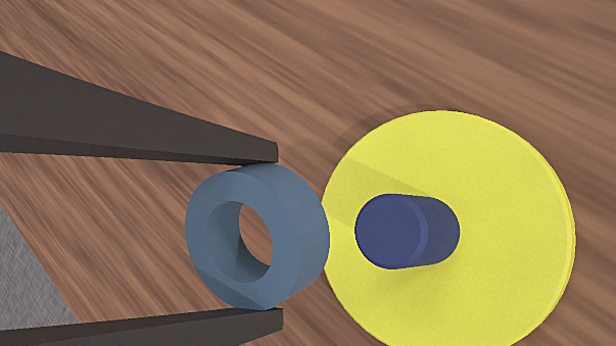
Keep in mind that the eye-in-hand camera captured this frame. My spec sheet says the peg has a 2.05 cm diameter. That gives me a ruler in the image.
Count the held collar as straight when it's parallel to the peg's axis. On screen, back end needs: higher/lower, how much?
Higher, 14°
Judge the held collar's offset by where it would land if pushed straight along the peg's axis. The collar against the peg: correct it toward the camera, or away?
toward the camera
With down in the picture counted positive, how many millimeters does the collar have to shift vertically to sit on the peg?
1 mm
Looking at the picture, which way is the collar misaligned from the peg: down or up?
Up
